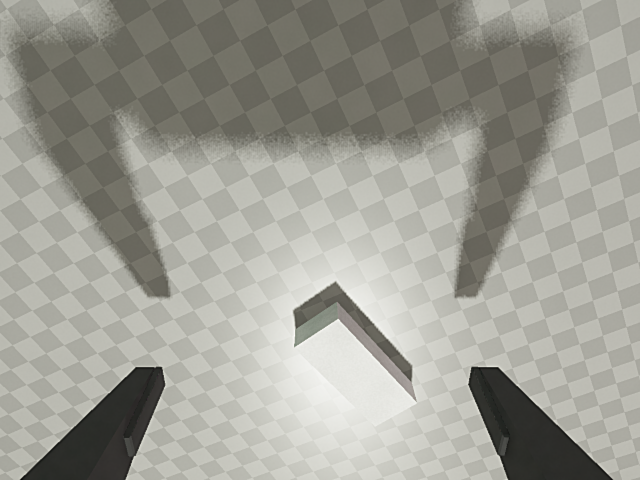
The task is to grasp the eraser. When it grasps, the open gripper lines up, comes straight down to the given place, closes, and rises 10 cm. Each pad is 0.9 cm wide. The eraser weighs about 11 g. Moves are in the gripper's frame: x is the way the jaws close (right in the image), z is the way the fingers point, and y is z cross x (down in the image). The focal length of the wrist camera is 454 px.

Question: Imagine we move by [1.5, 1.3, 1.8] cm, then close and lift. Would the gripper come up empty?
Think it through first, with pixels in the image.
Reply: Open fingertips: [220, 368] and [489, 368]
Their height above the table: 0.7 cm
Way in: clear.
The fingers overlap it by 0.4 cm from their tips.
Width at the pads: 3.2 cm
Once gripped, the pads press on it about 10° from head-on.
Weight: about 11 g
Center of mass: [356, 366], 0.1 cm horizontally from the middle of where it's gripped
The pads can hold that.
Answer: No.
